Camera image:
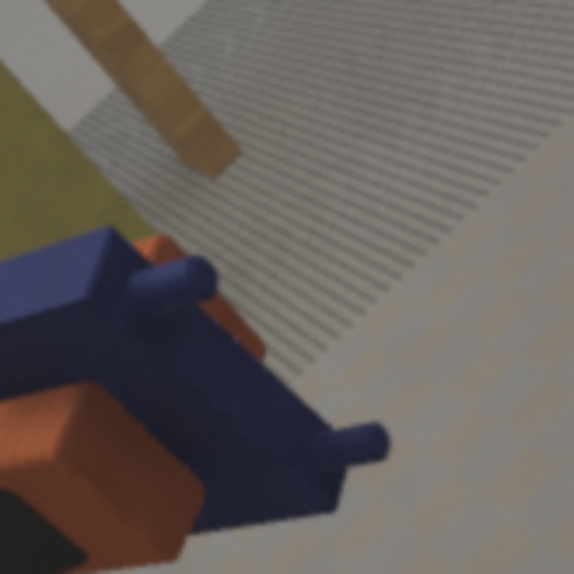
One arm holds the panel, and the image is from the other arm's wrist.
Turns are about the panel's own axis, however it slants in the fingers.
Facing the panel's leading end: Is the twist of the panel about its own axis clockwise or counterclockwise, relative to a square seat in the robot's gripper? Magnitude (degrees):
6 degrees counterclockwise
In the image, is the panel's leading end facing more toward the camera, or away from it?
Toward
